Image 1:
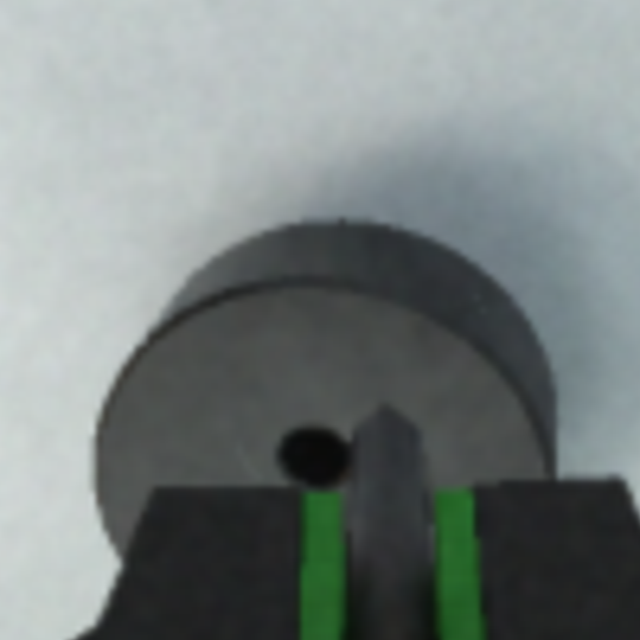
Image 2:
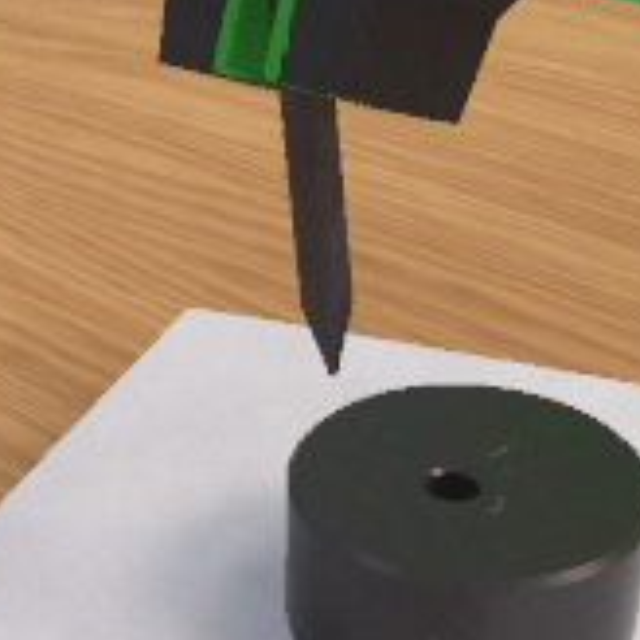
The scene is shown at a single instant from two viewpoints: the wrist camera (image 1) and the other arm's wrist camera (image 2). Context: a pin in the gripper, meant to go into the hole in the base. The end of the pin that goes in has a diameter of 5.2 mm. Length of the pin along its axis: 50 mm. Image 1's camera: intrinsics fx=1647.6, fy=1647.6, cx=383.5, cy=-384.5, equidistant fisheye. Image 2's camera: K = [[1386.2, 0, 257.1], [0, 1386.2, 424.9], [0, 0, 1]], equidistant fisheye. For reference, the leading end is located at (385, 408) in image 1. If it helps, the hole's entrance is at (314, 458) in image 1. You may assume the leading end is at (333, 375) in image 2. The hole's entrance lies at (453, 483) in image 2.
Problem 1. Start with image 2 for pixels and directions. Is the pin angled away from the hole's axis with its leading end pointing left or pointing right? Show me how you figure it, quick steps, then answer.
Leading end at (333, 375)
20 mm back along its center line: (315, 184)
If it were straight, that would be at (337, 187)
The difference has a component of 21.9 px left
At about 10.66 px/mm, that's 21.9 / 10.66 = 2.1 mm
Its tail end leans asin(2.1 / 20) = 6° that way, so its leading end points right
=> Right

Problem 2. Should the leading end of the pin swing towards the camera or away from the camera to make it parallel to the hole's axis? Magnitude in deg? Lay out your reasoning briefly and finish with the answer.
If it were straight, the pin would be seen about 61° from end-on
It's seen about 65° from end-on
Its tail end leans 65 - 61 = 4° away from the camera, so its leading end points towards the camera
=> Away, 4°

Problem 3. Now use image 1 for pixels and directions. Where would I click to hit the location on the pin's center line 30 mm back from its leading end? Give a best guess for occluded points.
(390, 581)

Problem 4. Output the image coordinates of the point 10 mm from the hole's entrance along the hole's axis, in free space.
(296, 507)

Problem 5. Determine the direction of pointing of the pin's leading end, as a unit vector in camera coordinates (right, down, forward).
[-0.01, 0.12, 0.99]

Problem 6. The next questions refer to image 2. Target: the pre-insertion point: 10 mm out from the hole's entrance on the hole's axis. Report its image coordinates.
(459, 402)

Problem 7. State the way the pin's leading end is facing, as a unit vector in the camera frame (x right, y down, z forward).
[0.10, 0.88, 0.45]

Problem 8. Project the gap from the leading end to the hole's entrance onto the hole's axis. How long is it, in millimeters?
13.6 mm

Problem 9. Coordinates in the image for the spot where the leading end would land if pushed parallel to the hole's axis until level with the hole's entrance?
(330, 489)

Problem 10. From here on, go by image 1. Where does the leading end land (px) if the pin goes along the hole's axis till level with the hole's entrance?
(402, 347)

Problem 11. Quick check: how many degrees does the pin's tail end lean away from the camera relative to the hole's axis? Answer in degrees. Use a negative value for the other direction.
-4

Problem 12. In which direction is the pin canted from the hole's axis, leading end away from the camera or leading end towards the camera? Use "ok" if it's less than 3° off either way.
Away
